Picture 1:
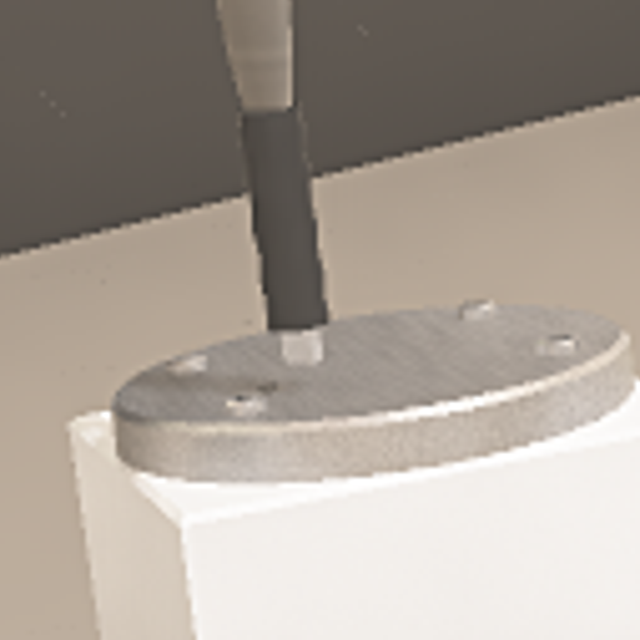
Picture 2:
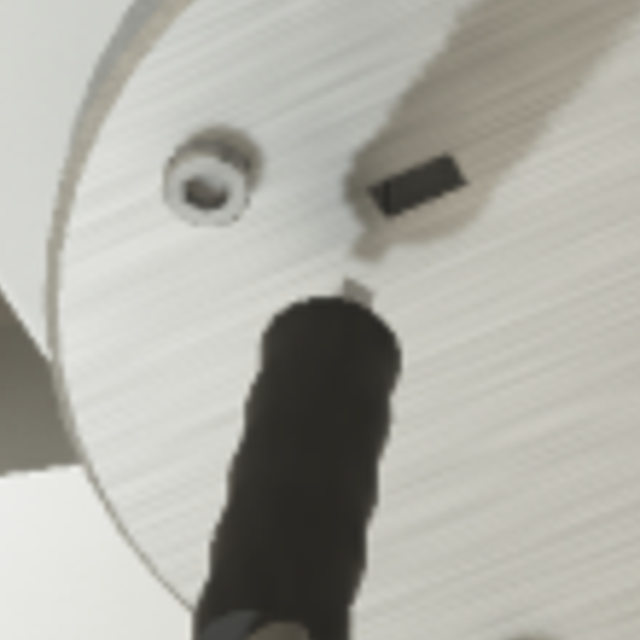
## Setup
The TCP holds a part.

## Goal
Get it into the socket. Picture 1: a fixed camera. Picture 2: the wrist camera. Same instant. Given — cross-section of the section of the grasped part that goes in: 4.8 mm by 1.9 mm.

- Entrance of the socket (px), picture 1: (270, 388)
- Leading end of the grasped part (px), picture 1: (304, 361)
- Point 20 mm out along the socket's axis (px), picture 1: (248, 229)
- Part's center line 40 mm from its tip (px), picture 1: (258, 39)
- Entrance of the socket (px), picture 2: (417, 186)
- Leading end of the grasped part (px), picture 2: (340, 308)
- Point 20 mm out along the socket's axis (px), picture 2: (413, 386)
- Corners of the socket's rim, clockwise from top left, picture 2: (365, 188), (449, 151), (468, 184), (385, 220)
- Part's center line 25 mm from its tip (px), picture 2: (282, 582)
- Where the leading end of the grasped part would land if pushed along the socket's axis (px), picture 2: (342, 272)
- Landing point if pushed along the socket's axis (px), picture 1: (308, 391)
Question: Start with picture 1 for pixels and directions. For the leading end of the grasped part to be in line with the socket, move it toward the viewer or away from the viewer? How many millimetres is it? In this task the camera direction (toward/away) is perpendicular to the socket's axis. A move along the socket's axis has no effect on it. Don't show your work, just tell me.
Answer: Away, 5.5 mm
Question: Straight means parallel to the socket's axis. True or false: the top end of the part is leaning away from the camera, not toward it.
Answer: False
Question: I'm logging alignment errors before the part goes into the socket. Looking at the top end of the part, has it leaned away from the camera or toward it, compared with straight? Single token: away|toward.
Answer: toward
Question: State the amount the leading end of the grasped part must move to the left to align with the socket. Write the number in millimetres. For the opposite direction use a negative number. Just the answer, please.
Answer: +4.6
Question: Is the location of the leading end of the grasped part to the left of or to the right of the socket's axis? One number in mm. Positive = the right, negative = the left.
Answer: +4.6
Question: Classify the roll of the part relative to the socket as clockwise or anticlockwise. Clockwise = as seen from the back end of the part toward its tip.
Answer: Anticlockwise
